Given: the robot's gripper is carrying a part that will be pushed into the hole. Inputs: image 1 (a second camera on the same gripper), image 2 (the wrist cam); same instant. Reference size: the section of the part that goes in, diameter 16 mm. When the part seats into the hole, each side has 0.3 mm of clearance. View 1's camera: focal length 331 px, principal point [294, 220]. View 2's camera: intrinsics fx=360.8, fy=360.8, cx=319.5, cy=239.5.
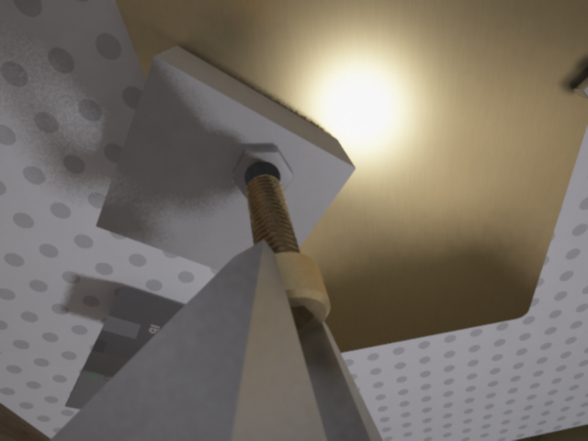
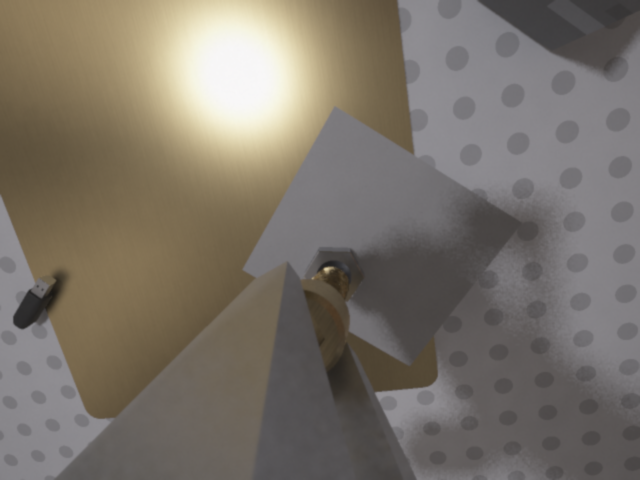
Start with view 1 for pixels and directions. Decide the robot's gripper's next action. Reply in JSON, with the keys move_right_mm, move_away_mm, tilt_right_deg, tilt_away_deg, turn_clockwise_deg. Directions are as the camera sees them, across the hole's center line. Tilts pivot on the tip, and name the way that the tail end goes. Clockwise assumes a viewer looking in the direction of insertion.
{"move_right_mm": -0.4, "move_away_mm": -0.6, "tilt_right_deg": -5, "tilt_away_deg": -9, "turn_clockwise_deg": 0}
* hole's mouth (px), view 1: [262, 178]
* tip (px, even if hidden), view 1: [264, 189]
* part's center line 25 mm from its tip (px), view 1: [272, 228]
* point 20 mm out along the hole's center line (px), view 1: [263, 198]
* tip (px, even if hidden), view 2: [331, 284]
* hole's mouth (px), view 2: [333, 277]
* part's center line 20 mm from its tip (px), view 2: [324, 295]
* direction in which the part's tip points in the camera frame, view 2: [0.17, -0.09, 0.98]
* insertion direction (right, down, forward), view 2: [0.08, -0.26, 0.96]
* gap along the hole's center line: 10 mm
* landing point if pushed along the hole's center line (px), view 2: [332, 275]
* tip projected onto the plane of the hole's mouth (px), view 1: [263, 179]
